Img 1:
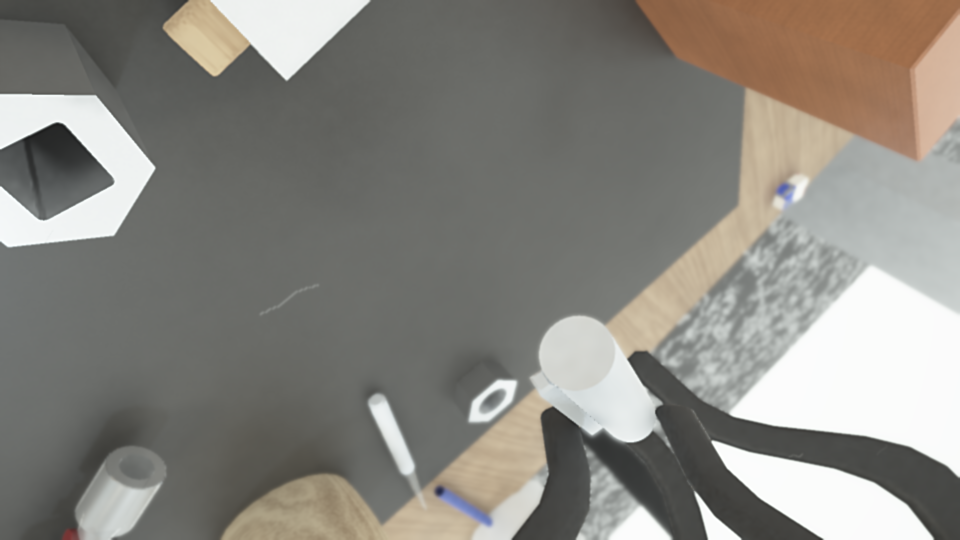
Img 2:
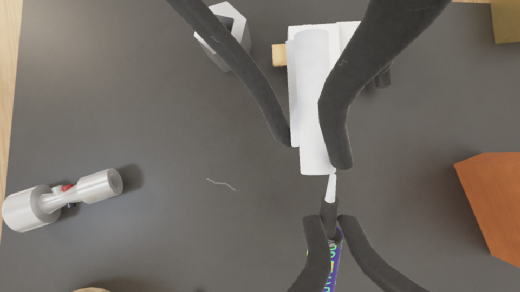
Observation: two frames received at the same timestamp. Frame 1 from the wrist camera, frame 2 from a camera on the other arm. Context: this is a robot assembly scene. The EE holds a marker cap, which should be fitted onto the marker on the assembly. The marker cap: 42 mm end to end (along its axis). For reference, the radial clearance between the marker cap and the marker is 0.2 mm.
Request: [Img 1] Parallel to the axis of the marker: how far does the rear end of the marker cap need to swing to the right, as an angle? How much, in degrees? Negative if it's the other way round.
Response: 21.4
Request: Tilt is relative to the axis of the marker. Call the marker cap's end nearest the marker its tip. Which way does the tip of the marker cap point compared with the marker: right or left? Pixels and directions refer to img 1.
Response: Right
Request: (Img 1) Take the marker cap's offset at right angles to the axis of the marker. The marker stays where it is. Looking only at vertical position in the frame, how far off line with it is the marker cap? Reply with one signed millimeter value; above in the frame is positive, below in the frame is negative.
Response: -7.9 mm
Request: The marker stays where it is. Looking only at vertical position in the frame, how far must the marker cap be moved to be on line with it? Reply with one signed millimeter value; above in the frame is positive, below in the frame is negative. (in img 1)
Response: +7.9 mm
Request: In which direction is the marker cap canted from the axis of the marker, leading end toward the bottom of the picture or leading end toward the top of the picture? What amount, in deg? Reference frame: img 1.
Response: down, 16.9°
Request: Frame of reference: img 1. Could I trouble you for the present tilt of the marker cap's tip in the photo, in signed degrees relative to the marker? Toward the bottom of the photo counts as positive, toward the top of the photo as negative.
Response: +16.9°
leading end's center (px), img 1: (628, 414)
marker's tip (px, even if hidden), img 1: (625, 372)
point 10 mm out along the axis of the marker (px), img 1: (637, 374)
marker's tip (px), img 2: (333, 175)
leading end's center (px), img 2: (318, 173)
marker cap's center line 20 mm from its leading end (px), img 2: (314, 107)
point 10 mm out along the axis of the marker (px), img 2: (336, 148)
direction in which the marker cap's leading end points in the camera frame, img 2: [0.06, 1.00, 0.01]
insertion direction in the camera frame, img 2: [0.01, 0.88, 0.47]
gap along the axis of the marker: 4.4 mm
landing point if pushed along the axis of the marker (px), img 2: (317, 184)
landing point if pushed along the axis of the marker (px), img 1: (623, 412)
